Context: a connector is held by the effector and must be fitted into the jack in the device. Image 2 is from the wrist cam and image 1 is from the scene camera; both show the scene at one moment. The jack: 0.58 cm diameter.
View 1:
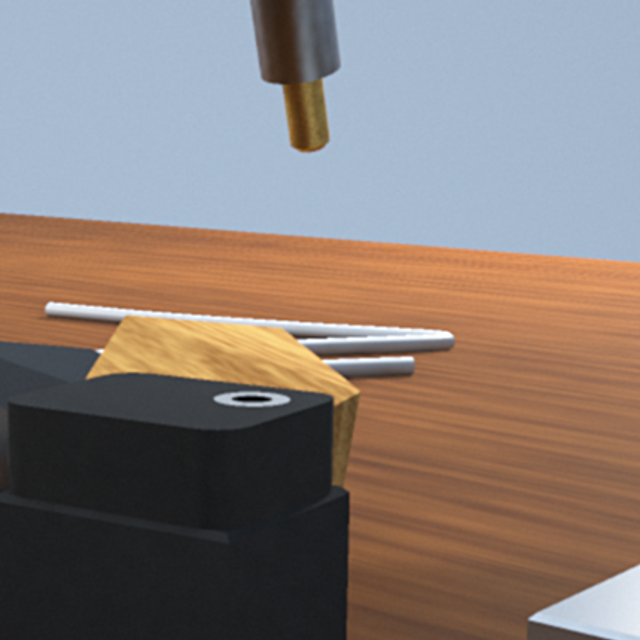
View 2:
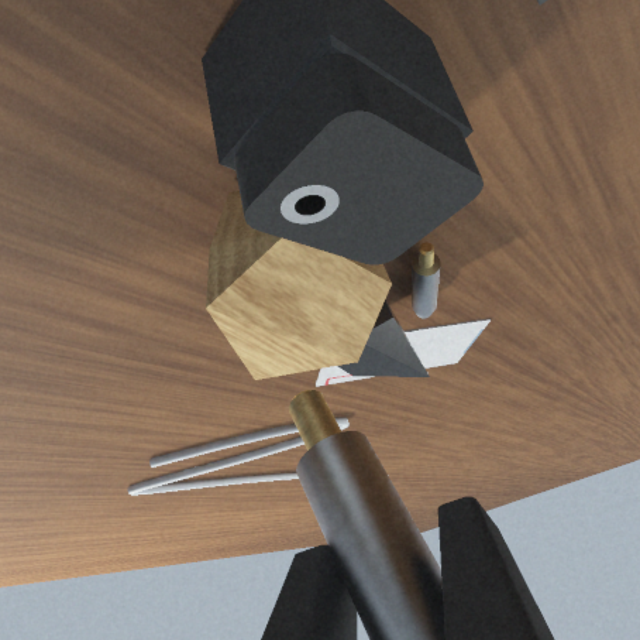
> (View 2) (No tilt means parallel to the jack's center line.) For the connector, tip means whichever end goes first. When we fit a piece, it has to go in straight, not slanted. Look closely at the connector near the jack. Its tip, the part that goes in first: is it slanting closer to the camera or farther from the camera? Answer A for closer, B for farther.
B

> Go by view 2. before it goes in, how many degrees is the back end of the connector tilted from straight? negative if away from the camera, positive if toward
+16°

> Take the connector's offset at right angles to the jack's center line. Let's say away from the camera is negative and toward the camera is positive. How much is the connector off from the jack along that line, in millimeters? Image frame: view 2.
-0.9 mm

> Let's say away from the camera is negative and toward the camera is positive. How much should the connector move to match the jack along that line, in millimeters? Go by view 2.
+0.9 mm

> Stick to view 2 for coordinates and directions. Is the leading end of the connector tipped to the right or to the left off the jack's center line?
Left
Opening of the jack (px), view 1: (252, 399)
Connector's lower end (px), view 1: (310, 147)
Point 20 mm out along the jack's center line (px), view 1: (253, 256)
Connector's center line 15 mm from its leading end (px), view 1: (296, 41)
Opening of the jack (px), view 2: (310, 205)
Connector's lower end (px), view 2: (303, 399)
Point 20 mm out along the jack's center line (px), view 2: (334, 300)
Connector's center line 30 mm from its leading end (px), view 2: (397, 586)
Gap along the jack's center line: 34.9 mm
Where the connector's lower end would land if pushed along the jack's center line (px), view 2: (266, 217)
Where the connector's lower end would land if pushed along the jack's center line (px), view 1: (306, 396)
